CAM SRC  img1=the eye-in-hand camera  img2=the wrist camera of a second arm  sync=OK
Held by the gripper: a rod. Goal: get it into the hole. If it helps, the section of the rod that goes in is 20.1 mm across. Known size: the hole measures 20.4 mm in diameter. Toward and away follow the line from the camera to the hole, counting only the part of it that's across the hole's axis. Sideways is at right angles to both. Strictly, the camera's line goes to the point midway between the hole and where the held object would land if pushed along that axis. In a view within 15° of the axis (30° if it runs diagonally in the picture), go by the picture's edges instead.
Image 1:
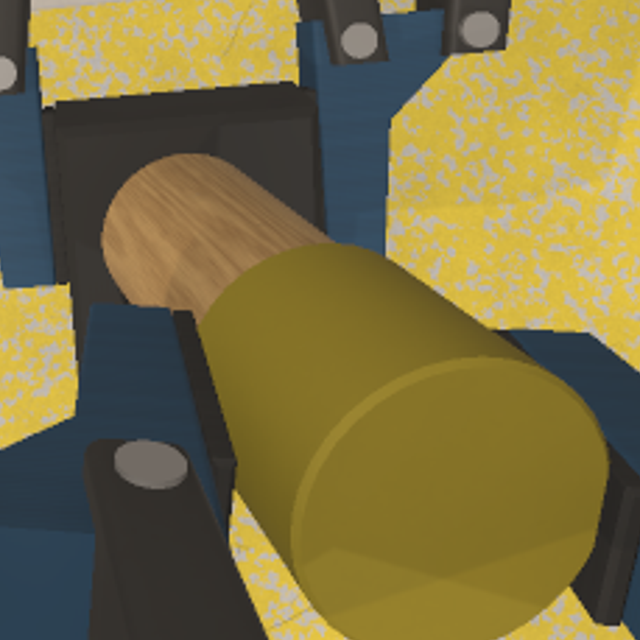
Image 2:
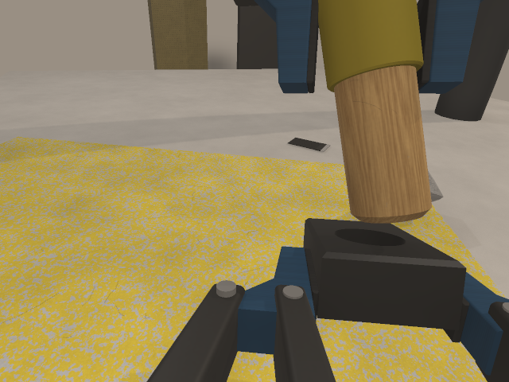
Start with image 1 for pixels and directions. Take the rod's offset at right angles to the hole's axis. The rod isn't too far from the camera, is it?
No, it isn't.

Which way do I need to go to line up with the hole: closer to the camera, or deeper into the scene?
Deeper into the scene.
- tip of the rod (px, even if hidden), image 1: [178, 228]
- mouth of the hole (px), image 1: [193, 271]
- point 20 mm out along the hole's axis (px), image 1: [217, 338]
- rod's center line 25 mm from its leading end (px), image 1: [259, 312]
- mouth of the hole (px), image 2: [368, 236]
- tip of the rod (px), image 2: [390, 216]
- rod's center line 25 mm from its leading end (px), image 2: [378, 123]
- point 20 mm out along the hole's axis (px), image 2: [374, 170]
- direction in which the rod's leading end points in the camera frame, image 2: [0.15, 0.99, 0.06]
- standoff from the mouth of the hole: 0.008 m
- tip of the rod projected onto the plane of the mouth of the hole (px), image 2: [387, 245]
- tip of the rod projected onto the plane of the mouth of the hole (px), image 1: [170, 207]

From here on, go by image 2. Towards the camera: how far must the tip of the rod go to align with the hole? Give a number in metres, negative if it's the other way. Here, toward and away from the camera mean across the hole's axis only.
-0.008

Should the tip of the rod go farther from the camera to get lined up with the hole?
yes
